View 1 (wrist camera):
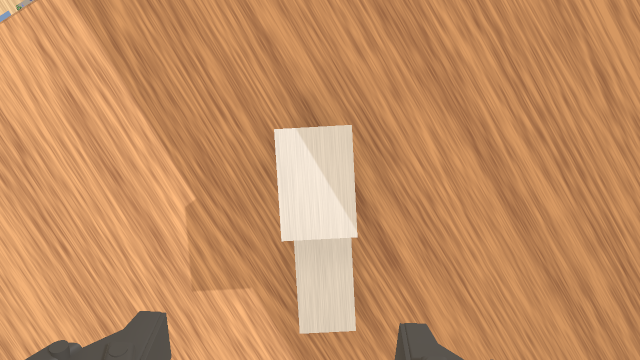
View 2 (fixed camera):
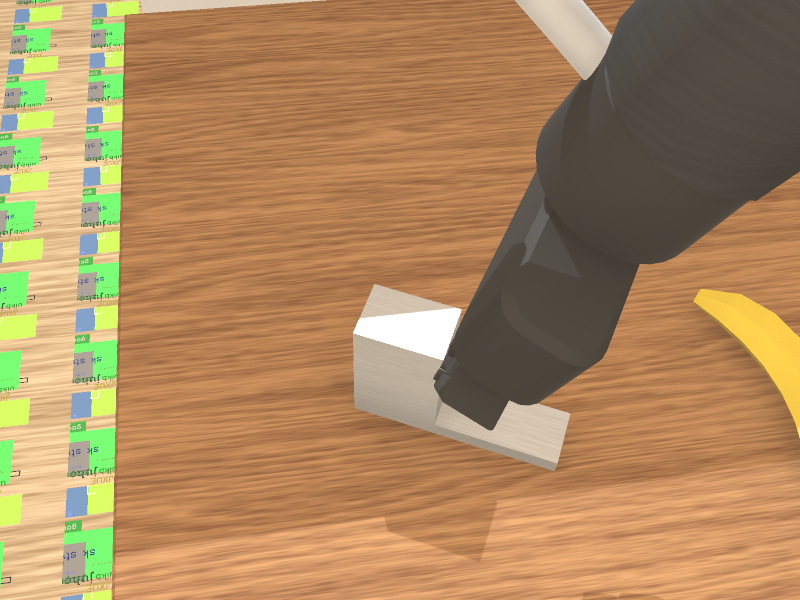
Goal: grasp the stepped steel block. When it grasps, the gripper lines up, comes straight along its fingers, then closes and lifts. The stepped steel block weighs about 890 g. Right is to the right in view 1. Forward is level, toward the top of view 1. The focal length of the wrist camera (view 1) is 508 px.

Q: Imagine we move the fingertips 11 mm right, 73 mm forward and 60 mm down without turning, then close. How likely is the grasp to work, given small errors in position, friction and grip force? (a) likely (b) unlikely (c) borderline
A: c

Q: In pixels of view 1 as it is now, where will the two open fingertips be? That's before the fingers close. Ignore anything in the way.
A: (237, 96) and (406, 103)
